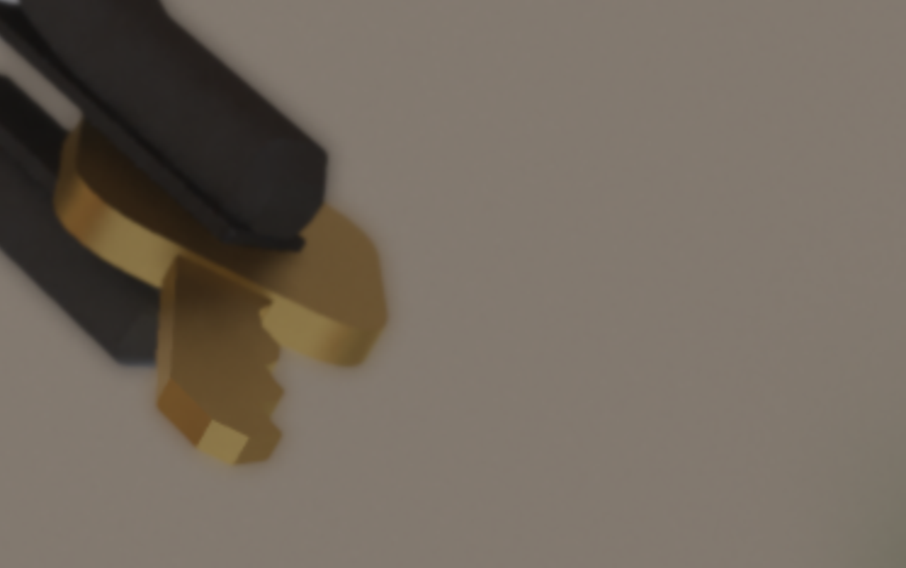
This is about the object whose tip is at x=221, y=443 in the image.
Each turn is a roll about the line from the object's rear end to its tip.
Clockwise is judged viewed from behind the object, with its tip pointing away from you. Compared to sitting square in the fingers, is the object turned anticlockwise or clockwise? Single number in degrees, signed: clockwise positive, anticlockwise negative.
6
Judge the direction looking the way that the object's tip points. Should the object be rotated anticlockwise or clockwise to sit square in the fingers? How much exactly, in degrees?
6° anticlockwise
